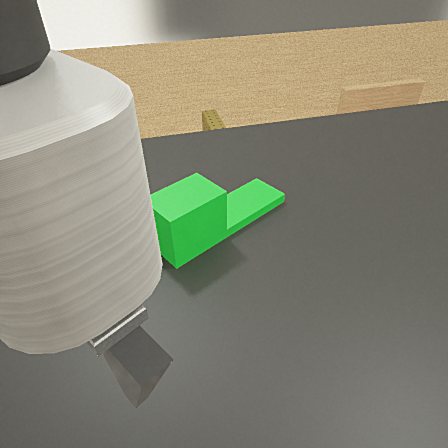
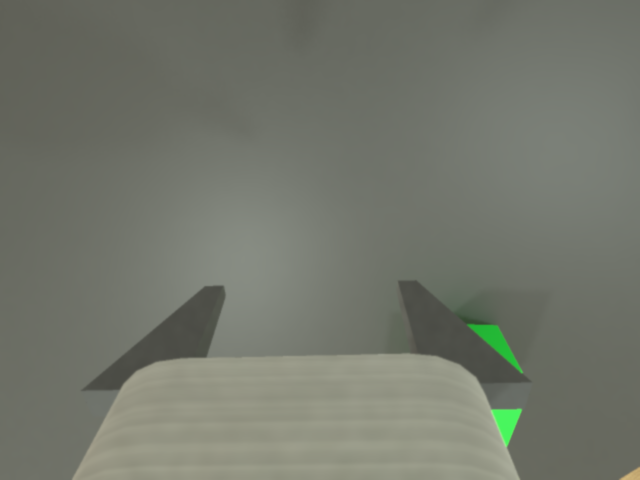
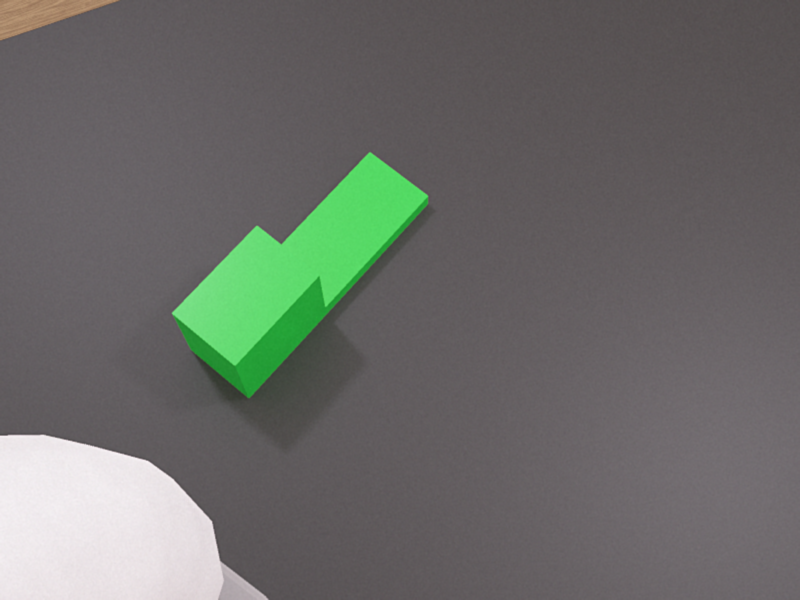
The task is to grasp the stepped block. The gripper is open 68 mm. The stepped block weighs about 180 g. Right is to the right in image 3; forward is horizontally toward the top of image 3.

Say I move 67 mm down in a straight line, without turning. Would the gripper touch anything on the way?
No.
